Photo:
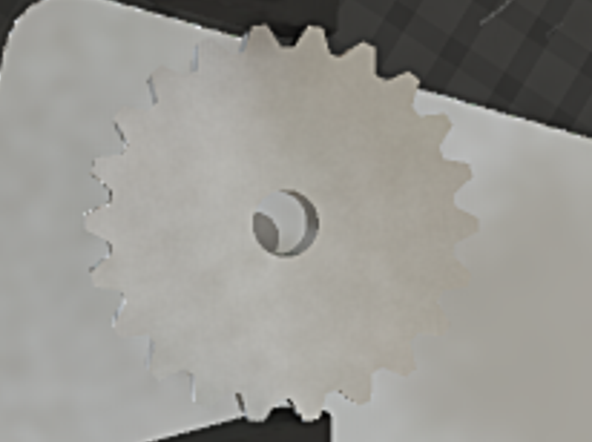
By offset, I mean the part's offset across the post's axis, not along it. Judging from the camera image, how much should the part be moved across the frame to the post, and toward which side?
2.3 mm toward the left

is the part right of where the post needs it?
yes

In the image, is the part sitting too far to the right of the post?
Yes

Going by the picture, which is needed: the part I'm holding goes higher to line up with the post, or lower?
lower

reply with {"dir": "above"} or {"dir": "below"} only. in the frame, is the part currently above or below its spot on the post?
{"dir": "above"}

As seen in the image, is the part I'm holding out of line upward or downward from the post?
upward
